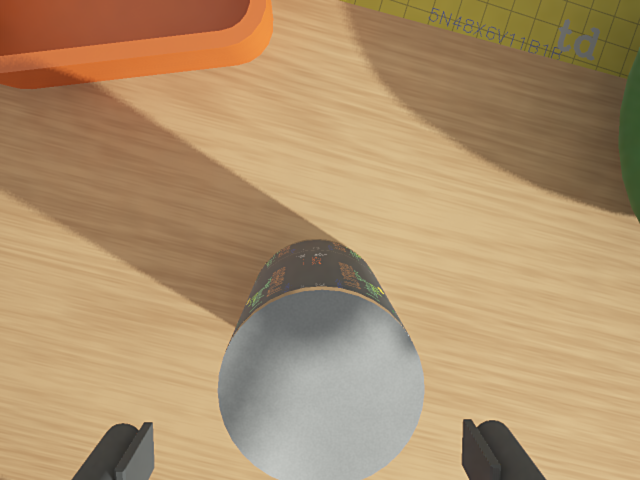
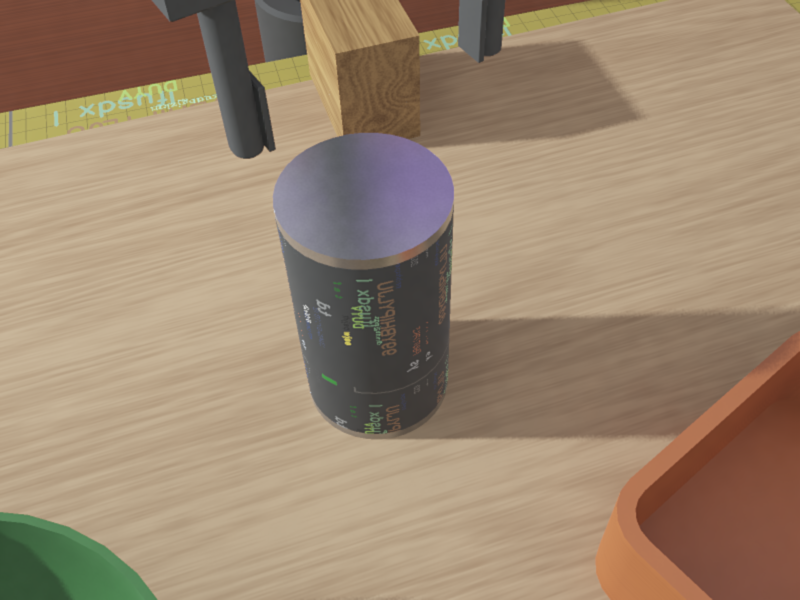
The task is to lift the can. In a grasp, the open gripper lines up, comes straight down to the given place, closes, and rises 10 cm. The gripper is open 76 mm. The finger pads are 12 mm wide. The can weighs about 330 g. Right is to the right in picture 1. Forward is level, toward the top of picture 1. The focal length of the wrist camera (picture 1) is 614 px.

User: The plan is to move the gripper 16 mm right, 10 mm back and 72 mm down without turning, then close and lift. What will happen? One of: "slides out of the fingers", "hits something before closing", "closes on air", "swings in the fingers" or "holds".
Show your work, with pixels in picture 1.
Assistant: Open fingertips: (249, 379) and (456, 377)
Their height above the table: 93 mm
Way in: a finger hits the can at (235, 428).
Answer: hits something before closing
